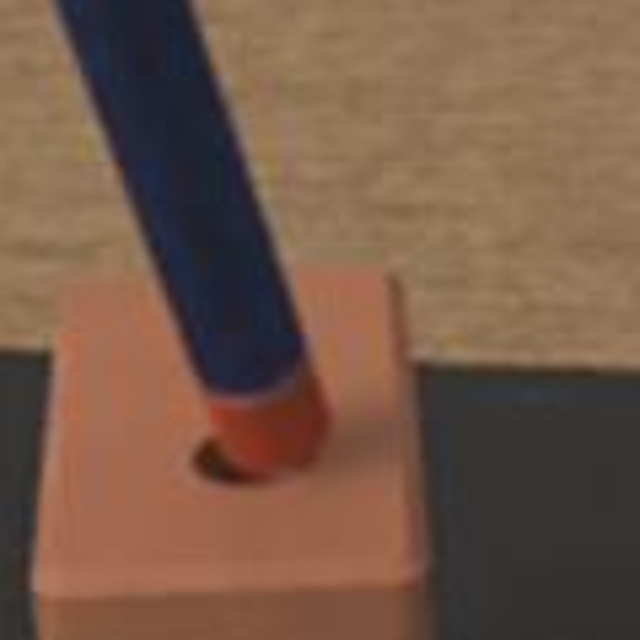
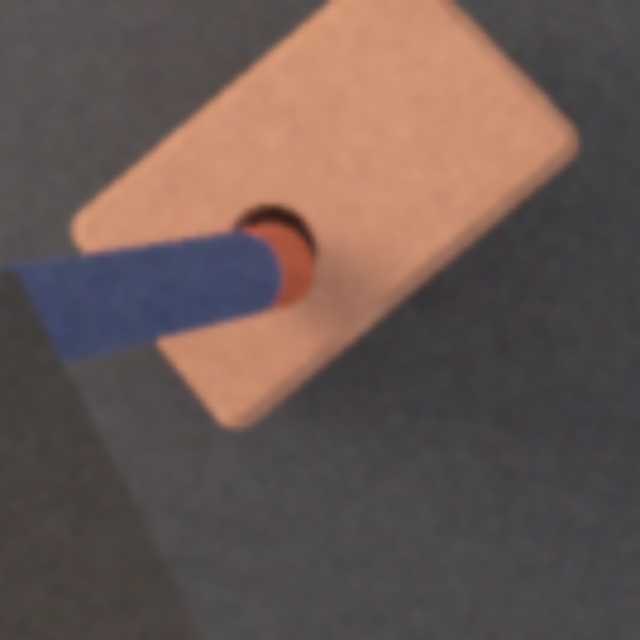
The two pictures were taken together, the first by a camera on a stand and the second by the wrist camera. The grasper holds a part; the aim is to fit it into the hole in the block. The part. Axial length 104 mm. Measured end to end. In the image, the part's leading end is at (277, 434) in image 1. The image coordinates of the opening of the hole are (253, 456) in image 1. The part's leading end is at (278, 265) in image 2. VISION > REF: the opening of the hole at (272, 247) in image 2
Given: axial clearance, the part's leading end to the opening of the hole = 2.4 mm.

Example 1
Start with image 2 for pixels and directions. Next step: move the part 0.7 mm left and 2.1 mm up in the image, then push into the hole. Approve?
No. Tilt the part's back end 22° right and 4° up in the image, pivoting on its leading end. Then make that move, and guide it straight in.
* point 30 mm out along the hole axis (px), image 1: (232, 125)
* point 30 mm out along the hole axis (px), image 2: (265, 247)
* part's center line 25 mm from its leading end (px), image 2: (183, 284)
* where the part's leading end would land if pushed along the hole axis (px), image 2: (279, 265)
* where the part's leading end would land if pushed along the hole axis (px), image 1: (279, 459)
